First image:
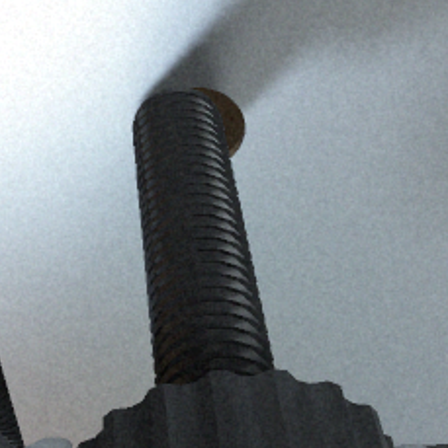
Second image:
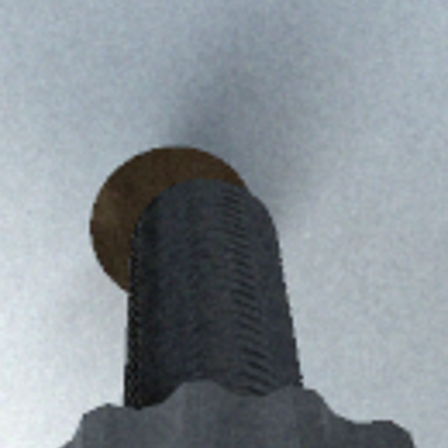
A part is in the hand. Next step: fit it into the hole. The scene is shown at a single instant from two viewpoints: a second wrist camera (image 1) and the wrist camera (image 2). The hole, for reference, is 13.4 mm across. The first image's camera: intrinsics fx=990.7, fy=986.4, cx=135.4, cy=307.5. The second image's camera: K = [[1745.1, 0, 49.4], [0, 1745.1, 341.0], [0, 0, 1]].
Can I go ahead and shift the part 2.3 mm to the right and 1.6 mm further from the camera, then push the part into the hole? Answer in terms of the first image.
Not yet. Tilt the part's tail end 4° to the left, pivoting on its leading end. Then make that move, and push it straight in.

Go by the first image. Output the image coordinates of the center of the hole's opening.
[194, 130]

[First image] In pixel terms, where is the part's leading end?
[176, 124]

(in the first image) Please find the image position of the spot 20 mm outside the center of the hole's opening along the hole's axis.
[200, 229]

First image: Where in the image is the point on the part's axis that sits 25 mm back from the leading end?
[195, 246]

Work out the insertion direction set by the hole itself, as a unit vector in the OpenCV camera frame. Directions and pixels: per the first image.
[0.01, -0.71, 0.71]

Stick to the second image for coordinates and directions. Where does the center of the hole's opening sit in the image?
[173, 226]

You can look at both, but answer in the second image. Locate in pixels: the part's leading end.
[203, 245]

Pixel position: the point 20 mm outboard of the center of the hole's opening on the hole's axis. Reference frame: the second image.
[192, 314]

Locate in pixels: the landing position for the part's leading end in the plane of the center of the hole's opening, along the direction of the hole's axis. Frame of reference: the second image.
[202, 243]

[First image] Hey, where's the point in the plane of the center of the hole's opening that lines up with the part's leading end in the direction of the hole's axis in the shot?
[176, 121]

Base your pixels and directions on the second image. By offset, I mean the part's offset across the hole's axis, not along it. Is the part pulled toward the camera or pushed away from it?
pushed

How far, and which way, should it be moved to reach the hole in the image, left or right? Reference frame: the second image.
2.0 mm left
